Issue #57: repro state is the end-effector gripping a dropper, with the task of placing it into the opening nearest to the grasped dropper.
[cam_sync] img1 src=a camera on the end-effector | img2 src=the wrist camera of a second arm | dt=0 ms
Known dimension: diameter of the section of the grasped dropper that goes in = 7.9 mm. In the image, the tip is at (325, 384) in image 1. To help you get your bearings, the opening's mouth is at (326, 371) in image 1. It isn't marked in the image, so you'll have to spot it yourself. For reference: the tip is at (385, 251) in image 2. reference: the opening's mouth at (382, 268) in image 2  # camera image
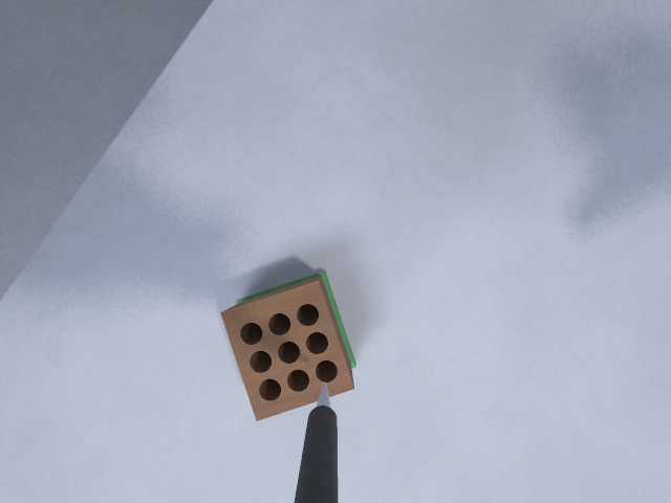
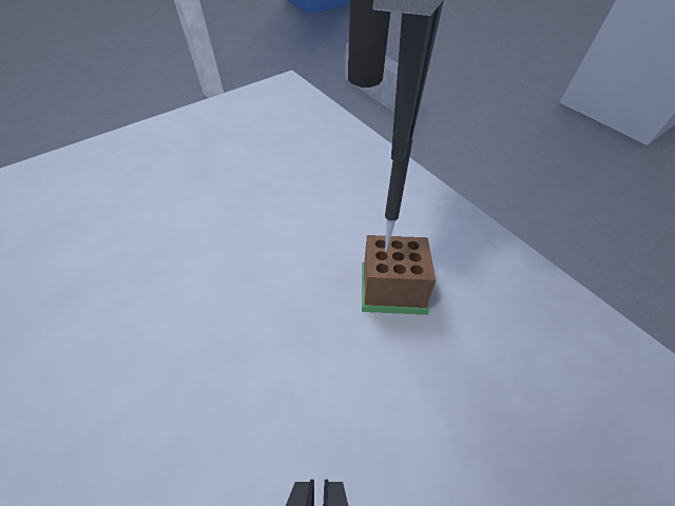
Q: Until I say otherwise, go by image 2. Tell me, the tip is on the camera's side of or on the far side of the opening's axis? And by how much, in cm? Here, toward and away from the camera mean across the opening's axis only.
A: Camera's side, 0.01 cm

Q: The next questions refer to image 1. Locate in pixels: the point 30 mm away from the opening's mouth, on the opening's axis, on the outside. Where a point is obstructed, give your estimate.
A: (324, 391)

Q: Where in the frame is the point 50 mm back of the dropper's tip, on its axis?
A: (321, 432)

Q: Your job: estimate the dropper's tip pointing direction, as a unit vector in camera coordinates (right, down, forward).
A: [0.00, 0.00, 1.00]

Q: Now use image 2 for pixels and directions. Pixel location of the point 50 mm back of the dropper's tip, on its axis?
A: (393, 206)

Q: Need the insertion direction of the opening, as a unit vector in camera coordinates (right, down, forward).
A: [-0.01, 0.69, 0.72]

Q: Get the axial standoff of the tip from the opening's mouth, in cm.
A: 2.34 cm

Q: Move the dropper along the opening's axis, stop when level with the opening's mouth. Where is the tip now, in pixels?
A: (383, 268)

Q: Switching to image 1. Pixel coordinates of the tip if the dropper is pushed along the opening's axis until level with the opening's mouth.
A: (326, 369)

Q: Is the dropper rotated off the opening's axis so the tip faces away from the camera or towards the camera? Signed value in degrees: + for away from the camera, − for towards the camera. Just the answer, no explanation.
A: 0.1

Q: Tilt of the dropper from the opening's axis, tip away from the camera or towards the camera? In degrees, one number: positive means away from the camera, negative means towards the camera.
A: 0.1
